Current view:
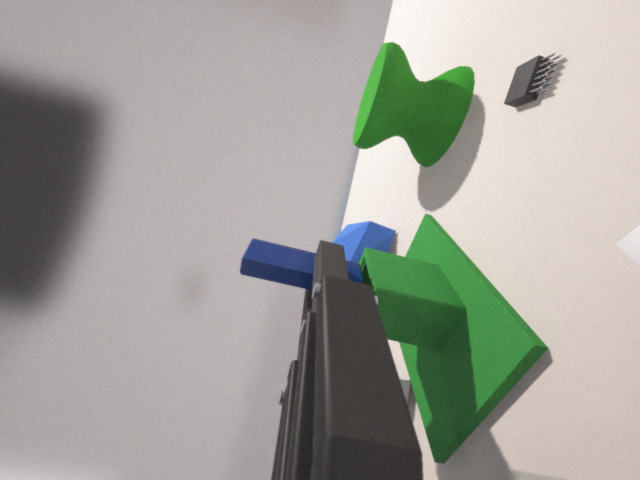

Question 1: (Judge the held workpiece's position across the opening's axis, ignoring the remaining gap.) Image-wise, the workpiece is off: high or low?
High
